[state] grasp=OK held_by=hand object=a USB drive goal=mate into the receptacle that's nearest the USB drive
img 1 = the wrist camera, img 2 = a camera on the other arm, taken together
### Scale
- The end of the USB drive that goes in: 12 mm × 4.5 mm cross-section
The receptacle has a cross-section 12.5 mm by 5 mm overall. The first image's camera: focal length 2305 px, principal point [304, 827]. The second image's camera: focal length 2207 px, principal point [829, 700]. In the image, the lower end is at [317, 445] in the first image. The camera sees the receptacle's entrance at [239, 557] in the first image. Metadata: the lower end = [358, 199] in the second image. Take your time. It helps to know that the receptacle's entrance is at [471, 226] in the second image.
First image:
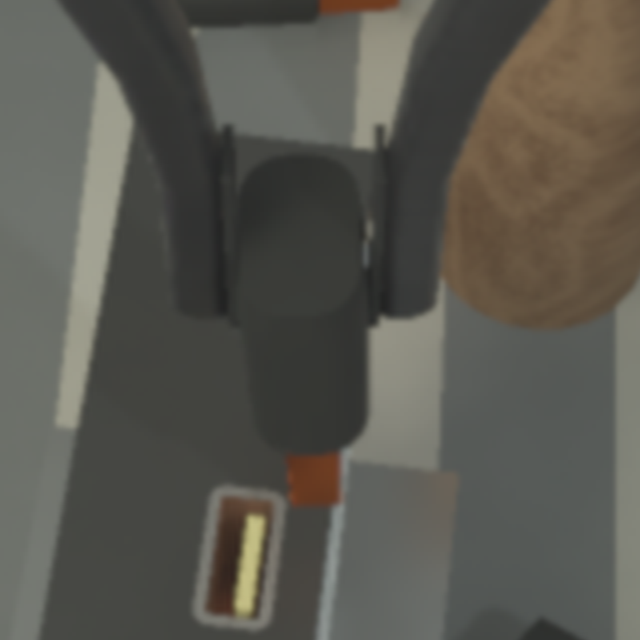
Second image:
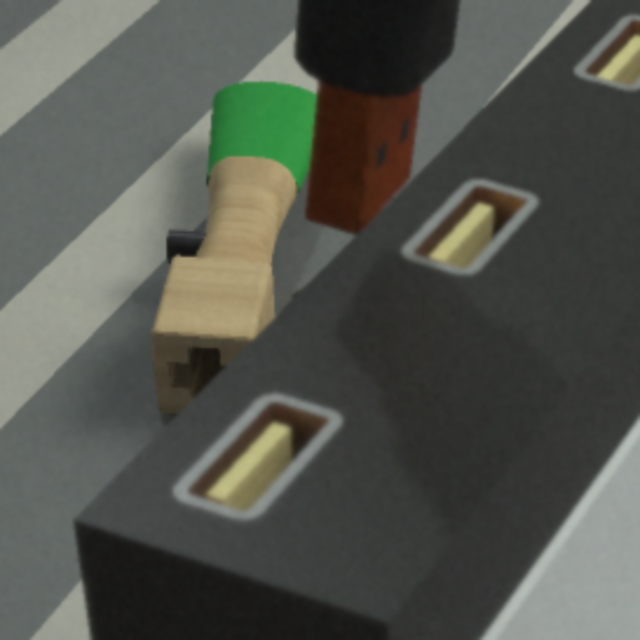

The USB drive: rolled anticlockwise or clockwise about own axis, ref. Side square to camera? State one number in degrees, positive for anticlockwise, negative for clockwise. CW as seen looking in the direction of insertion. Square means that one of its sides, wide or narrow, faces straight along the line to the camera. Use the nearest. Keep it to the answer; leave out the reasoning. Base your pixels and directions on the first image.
-4

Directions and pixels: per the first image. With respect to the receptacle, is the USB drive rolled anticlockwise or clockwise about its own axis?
anticlockwise

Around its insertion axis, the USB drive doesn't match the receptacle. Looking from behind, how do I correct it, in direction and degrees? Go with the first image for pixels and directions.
Clockwise by 6°

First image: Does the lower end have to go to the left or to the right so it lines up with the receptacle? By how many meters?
left, 0.0062 m

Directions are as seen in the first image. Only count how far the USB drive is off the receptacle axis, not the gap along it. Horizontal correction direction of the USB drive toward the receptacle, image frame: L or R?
L

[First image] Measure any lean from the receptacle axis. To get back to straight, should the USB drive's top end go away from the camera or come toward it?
Away

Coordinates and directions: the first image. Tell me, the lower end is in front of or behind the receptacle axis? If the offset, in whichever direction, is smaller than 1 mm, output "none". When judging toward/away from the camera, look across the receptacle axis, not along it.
behind

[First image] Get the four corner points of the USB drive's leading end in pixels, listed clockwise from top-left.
[291, 385], [342, 383], [343, 506], [291, 507]

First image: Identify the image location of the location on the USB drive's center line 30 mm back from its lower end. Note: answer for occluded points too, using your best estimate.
[301, 263]

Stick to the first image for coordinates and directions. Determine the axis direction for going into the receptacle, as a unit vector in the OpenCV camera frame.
[-0.04, 0.41, 0.91]

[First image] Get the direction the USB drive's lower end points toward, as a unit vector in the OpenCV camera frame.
[0.05, 0.30, 0.95]

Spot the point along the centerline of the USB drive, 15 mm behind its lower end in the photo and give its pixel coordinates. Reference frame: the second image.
[378, 21]

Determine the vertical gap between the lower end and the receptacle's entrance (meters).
0.0055 m

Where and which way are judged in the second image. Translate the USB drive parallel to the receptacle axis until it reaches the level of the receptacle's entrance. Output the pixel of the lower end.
[360, 259]

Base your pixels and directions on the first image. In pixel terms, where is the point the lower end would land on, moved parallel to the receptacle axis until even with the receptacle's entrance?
[314, 479]

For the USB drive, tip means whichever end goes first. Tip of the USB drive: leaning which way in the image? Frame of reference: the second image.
Left

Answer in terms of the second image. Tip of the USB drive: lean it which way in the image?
Right
